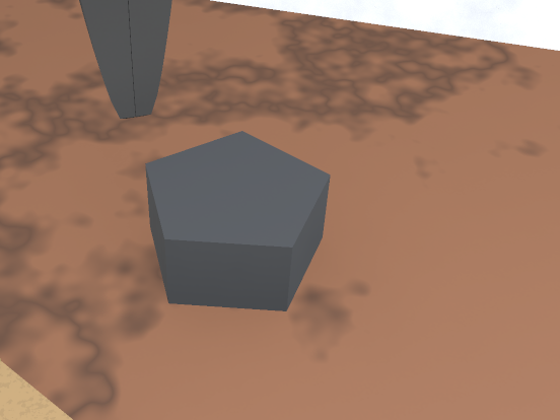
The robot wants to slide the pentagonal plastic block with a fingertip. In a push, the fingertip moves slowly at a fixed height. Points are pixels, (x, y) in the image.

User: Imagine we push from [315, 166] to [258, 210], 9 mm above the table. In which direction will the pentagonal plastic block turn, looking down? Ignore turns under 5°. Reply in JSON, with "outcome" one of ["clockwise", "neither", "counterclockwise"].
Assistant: {"outcome": "neither"}
